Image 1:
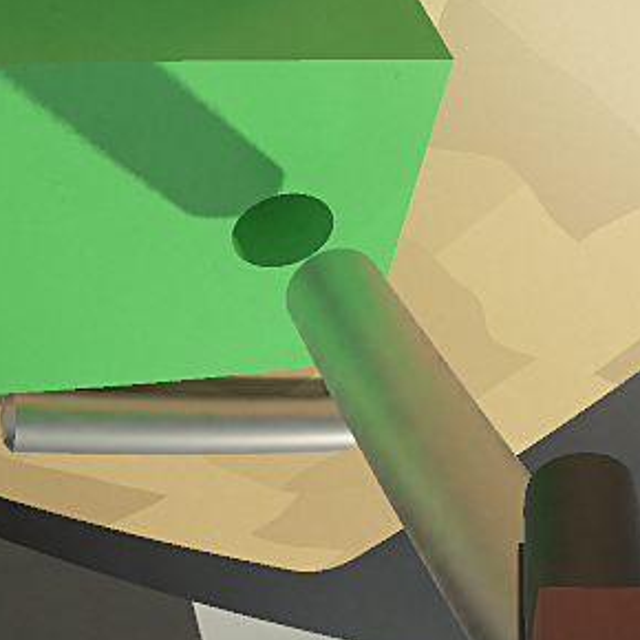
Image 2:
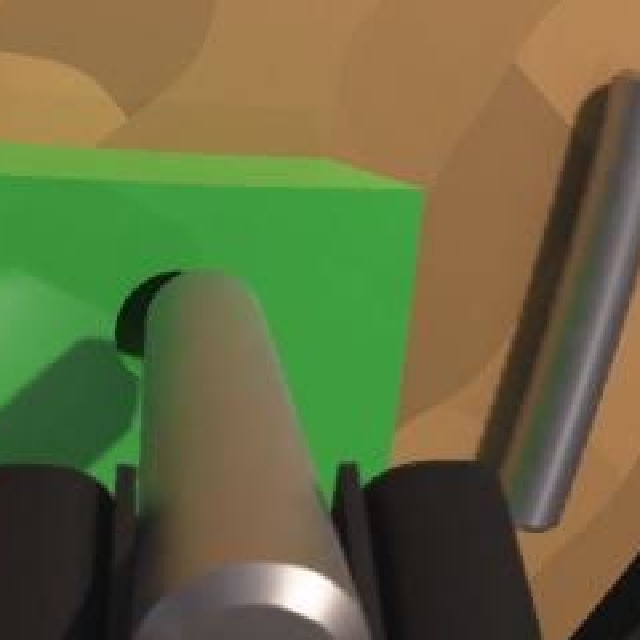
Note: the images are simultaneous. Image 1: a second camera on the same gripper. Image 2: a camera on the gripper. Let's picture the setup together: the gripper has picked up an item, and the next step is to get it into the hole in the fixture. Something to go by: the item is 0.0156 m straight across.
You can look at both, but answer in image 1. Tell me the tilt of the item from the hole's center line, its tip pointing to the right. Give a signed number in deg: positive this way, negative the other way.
-6
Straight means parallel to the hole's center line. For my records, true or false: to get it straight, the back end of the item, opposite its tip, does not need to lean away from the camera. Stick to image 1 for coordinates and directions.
False
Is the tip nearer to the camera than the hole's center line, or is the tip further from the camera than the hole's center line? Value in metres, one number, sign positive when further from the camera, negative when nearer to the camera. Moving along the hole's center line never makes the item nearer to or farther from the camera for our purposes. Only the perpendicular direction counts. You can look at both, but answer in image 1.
0.0011
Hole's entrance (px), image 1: (283, 231)
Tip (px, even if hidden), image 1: (330, 286)
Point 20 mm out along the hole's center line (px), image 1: (314, 326)
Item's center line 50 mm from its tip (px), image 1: (463, 497)
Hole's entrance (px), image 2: (172, 328)
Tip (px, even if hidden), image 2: (204, 322)
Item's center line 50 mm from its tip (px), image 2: (222, 453)
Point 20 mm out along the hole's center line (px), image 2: (224, 369)
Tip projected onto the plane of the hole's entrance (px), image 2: (172, 298)
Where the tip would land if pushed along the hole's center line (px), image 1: (309, 227)
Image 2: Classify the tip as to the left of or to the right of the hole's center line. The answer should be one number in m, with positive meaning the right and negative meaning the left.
-0.0001
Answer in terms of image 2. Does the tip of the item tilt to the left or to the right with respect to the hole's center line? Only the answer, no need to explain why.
Right
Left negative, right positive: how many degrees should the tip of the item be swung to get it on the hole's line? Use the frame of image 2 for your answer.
-19°
